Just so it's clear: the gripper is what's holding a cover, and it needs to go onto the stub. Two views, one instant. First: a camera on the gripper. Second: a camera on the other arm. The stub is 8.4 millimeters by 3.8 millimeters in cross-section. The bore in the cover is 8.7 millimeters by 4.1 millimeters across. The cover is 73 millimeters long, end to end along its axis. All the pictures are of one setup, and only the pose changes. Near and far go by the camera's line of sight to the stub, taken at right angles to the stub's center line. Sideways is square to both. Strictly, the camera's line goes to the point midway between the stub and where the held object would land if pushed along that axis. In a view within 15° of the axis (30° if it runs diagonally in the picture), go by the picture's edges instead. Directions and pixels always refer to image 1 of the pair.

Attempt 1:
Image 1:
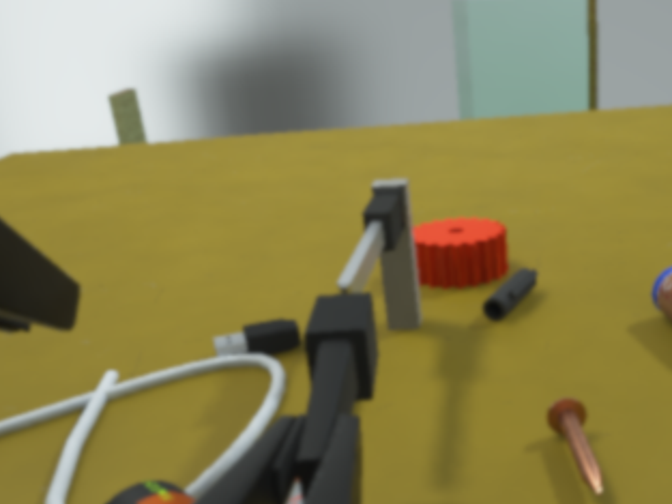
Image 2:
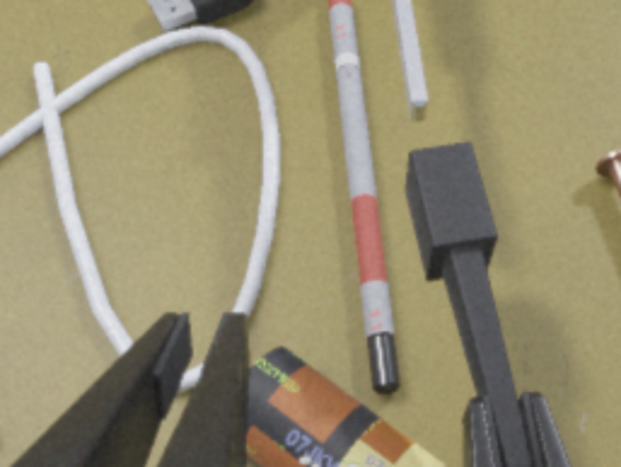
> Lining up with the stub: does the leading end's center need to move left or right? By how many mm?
left, 4.1 mm
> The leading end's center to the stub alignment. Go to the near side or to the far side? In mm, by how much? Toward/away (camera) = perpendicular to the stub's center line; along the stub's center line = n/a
near side, 1.9 mm
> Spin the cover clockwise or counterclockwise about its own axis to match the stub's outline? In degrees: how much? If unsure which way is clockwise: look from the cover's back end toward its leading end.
counterclockwise, 1°
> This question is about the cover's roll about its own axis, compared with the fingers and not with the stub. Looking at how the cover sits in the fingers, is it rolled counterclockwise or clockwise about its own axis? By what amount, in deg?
counterclockwise, 2°
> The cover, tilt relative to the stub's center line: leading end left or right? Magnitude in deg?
left, 5°

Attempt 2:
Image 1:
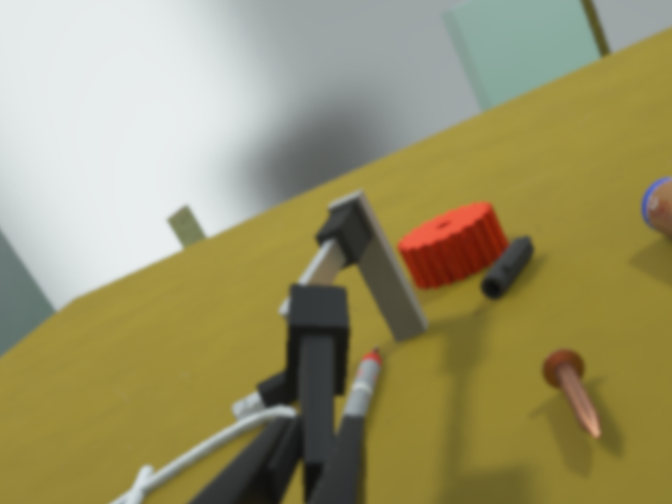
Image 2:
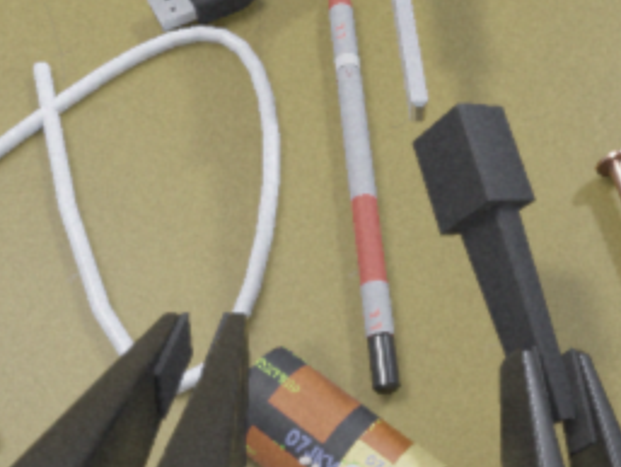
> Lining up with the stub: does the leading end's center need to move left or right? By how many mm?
left, 5.0 mm
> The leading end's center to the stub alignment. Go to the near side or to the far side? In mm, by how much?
far side, 6.9 mm
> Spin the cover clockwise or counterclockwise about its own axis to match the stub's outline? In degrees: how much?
counterclockwise, 31°
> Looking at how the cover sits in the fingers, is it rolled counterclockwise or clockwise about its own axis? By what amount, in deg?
clockwise, 9°
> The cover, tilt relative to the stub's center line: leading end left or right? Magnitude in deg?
left, 12°

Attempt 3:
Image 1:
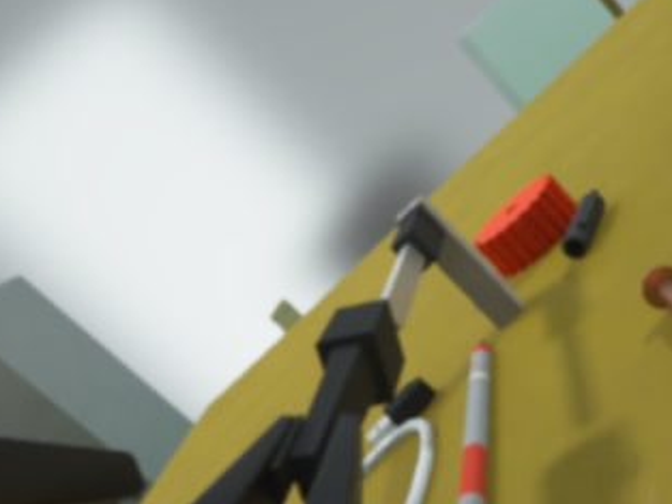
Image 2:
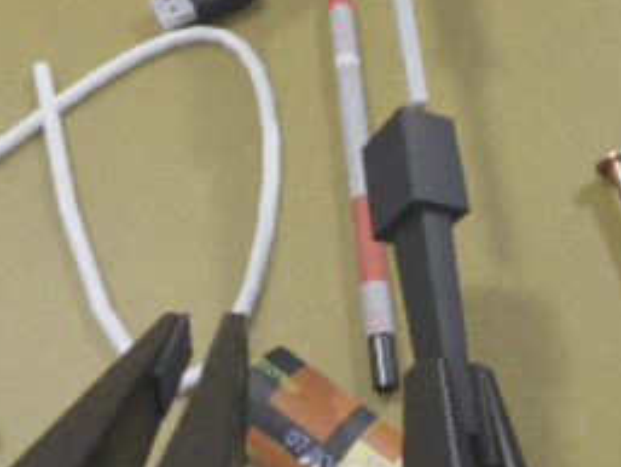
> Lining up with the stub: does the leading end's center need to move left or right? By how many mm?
right, 3.2 mm
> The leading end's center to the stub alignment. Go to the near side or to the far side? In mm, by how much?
near side, 3.0 mm
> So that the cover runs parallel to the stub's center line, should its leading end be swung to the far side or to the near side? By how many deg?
0°
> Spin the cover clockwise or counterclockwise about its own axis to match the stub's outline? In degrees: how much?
counterclockwise, 29°
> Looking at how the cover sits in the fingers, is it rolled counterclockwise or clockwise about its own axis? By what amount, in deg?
counterclockwise, 13°
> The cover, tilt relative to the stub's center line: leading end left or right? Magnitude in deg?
right, 1°

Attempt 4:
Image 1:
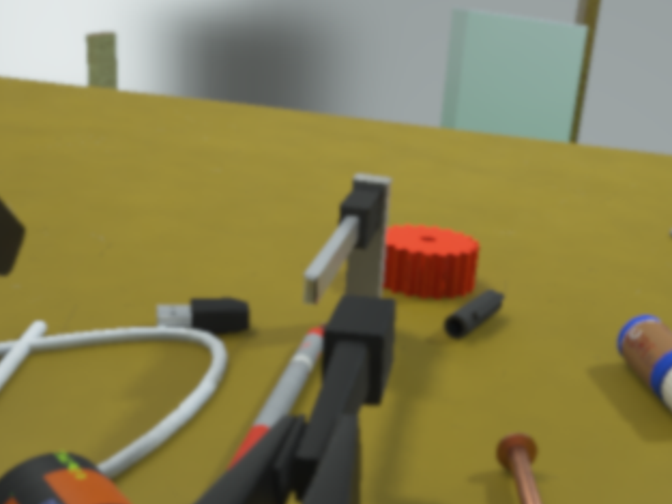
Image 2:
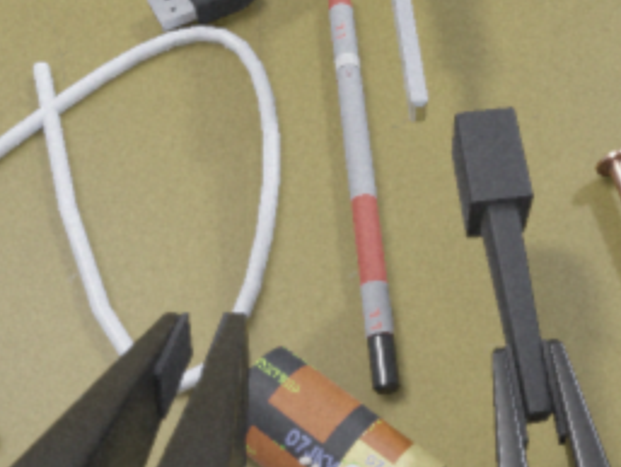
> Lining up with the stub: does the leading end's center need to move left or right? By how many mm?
left, 18.4 mm
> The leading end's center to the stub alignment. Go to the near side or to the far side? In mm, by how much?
near side, 2.1 mm
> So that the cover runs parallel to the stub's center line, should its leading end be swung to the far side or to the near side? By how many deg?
far side, 1°
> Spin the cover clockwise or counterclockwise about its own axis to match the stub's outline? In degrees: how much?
clockwise, 2°
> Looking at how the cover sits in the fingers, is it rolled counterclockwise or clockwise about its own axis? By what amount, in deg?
clockwise, 5°
